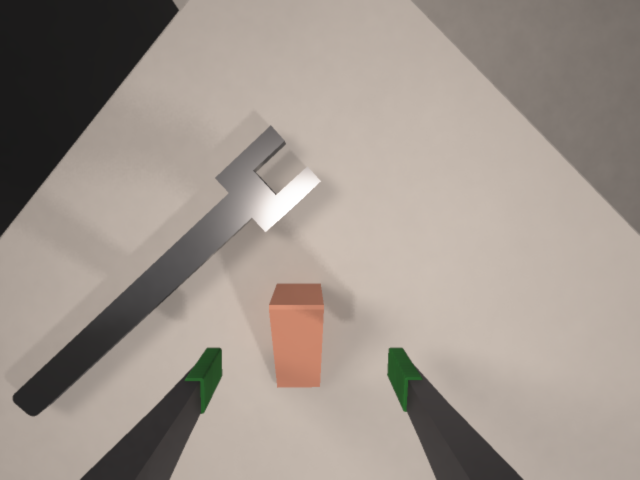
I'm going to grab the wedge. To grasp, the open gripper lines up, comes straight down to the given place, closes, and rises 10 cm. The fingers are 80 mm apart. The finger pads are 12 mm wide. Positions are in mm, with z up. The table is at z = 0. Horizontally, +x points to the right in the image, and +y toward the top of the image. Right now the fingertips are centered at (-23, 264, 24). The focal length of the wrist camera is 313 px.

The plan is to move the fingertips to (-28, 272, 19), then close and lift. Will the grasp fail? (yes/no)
no
